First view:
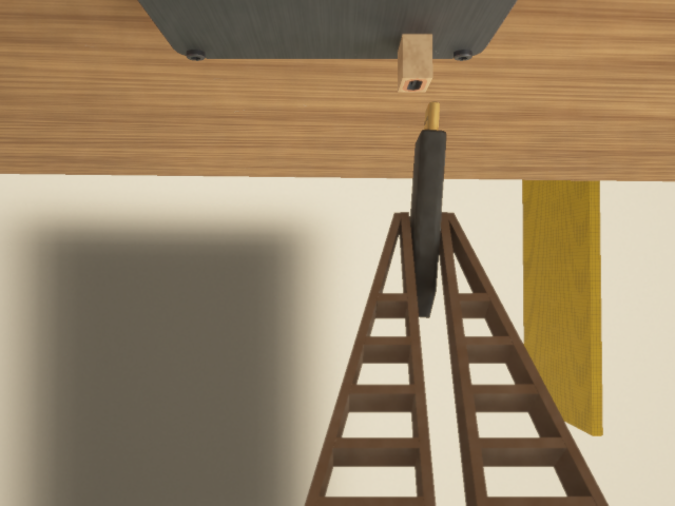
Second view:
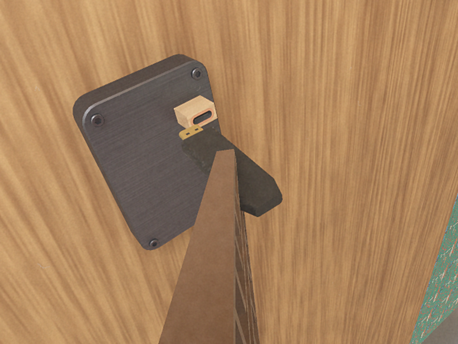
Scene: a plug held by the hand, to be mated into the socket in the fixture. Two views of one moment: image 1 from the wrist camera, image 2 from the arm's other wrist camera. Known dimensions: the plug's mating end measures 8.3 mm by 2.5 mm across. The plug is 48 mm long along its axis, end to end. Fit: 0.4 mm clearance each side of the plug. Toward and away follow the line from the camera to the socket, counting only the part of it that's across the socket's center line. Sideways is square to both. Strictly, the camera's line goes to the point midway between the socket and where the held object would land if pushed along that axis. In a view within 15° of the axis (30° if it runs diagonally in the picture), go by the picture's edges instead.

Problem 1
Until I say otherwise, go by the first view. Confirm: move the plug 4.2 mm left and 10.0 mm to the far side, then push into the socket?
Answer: Not yet. Tilt the plug's rear end 4 deg right and 3 deg to the far side, pivoting on its leading end. Then make that move, and slide it straight in.
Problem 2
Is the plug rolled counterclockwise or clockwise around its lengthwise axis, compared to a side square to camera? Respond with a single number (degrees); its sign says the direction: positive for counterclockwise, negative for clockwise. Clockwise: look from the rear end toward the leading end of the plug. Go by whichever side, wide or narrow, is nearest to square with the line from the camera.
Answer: -7
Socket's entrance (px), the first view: (414, 85)
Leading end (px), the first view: (432, 106)
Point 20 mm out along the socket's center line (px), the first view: (414, 167)
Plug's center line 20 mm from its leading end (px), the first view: (426, 193)
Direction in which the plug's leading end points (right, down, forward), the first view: [0.08, -0.99, 0.08]
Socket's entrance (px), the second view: (202, 117)
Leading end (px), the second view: (188, 130)
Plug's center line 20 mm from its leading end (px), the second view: (217, 157)
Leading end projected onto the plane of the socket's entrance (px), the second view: (178, 122)
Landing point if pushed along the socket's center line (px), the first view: (432, 72)
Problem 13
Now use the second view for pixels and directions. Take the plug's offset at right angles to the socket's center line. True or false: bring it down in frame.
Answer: False
